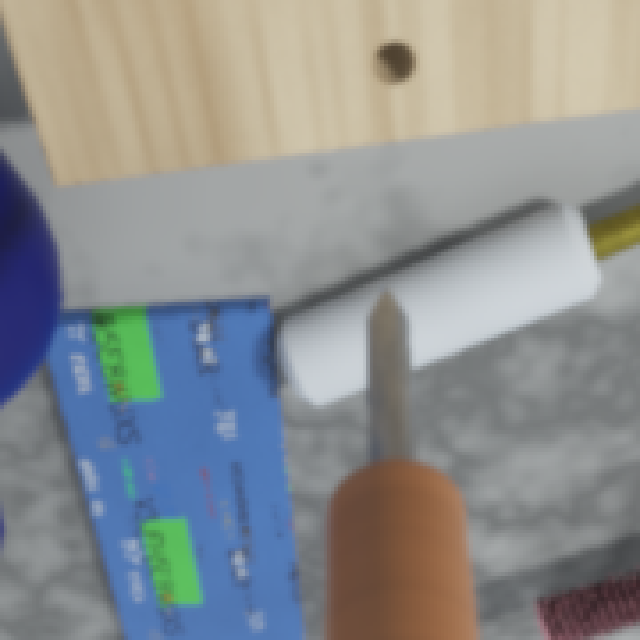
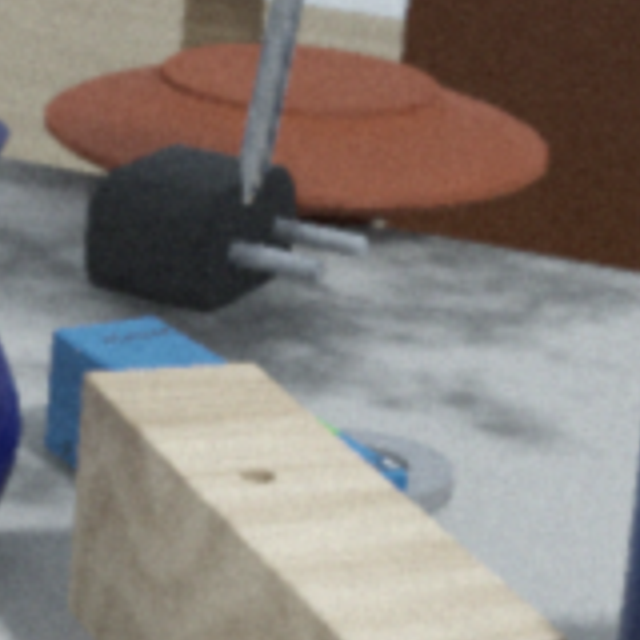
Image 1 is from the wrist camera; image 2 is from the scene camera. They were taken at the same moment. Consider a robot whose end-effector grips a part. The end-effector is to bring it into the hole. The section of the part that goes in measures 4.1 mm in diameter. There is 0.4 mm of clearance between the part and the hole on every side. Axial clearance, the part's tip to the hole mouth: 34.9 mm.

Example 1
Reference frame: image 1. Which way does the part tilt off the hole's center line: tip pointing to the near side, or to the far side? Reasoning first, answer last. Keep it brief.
Tip at (386, 291)
30 mm back along its center line: (394, 481)
If it were straight, that would be at (416, 521)
The difference has a component of 39.6 px to the near side
At about 8.77 px/mm, that's 39.6 / 8.77 = 4.5 mm
Its tail end leans asin(4.5 / 30) = 9° that way, so its tip points to the far side
So: far side
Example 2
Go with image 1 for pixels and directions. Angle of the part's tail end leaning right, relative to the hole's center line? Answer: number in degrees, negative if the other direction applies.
-2
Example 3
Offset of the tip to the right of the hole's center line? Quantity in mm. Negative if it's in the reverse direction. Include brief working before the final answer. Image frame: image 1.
Tip at (386, 291), hole at (394, 63)
Gap along the axis ≈ 34.9 mm
Pushed straight in, it lands at (360, 93)
Its miss has a component of 37.5 px left
Scale that way ≈ 9.17 px/mm
Offset = 37.5 / 9.17 = 4.1 mm
So: -4.1
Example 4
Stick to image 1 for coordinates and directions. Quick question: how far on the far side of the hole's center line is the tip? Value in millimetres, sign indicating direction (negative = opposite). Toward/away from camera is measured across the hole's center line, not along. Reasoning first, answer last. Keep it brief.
Image 1: tip at (386, 291), hole at (394, 63)
Image 2: tip at (246, 203), hole at (257, 476)
Let g be the gap along the axis, d the offset away from image 1's camera, and s the offset to the right in image 1
s ≈ -4.1 mm
In image 1 it looks 18.9 mm out along the axis: 0.48 g + 0.88 d + 0.02 s = 18.9
In image 2 it looks 33.4 mm out along the axis: 0.93 g - 0.17 d - 0.32 s = 33.4
Solving: g = 35.0 mm, d = 2.5 mm
So: 2.5
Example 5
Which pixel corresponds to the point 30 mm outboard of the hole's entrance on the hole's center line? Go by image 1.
(420, 228)
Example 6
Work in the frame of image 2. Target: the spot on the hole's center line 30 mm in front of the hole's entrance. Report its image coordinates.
(276, 250)
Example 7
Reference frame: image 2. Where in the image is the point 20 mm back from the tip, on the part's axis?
(278, 47)
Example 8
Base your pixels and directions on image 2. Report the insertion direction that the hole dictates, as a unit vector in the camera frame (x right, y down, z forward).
[-0.07, 0.97, 0.24]
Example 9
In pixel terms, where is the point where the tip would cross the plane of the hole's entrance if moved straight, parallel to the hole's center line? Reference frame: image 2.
(225, 466)
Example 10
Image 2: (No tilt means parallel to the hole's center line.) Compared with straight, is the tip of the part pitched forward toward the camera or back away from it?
The tip is pitched forward toward the camera.
